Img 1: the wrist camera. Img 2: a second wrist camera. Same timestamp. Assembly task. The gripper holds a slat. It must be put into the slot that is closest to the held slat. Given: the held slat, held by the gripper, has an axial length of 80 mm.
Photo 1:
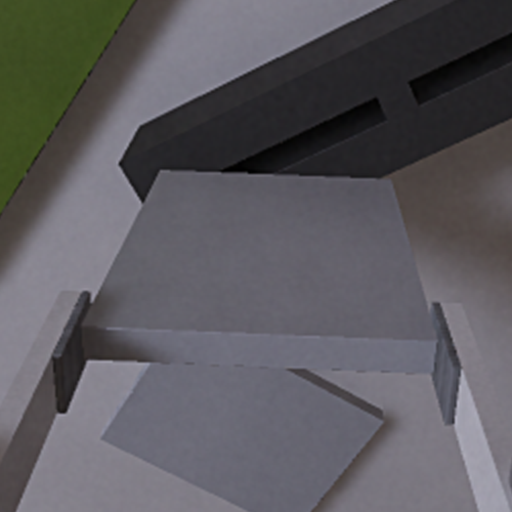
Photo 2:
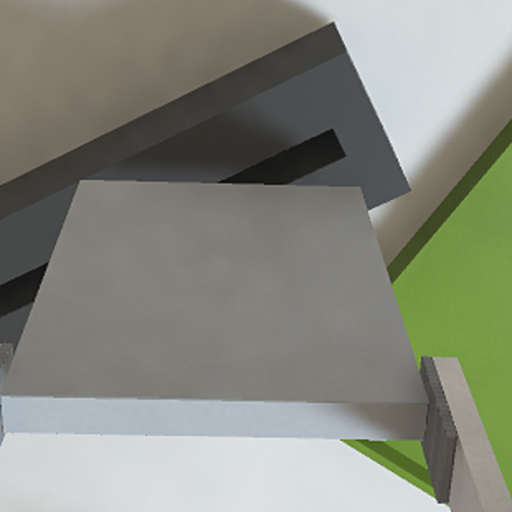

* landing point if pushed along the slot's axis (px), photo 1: [275, 172]
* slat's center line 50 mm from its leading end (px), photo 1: [266, 272]
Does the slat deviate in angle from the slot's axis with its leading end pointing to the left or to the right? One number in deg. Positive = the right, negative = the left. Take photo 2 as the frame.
-1
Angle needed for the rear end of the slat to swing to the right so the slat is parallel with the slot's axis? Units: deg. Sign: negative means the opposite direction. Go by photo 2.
-1
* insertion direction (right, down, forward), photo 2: [0.00, -0.37, 0.93]
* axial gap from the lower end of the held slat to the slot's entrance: 10 mm
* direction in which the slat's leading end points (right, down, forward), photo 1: [0.02, -0.34, 0.94]
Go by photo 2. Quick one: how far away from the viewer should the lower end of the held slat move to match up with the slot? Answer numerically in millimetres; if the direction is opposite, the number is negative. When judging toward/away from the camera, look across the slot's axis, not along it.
4
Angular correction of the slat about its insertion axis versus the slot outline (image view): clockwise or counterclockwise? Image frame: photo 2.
counterclockwise
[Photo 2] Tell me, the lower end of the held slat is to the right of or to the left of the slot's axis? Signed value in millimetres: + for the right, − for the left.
1
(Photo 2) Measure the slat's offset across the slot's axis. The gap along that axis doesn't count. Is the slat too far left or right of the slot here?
right
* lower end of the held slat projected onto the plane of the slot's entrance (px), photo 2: [221, 181]
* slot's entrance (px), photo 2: [217, 199]
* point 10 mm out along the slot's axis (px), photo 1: [279, 170]
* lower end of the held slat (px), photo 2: [220, 196]
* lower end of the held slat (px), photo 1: [275, 186]
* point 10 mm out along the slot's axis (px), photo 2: [215, 216]
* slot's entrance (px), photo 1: [279, 157]
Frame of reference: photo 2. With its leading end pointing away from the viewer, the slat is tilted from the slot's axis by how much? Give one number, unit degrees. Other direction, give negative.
-2
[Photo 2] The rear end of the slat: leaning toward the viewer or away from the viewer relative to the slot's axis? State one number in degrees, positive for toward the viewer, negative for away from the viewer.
-2
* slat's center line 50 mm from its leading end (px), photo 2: [217, 313]
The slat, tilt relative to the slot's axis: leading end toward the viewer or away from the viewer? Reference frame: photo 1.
away
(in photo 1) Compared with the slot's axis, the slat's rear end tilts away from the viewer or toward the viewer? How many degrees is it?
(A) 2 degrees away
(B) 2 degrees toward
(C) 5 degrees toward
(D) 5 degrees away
B
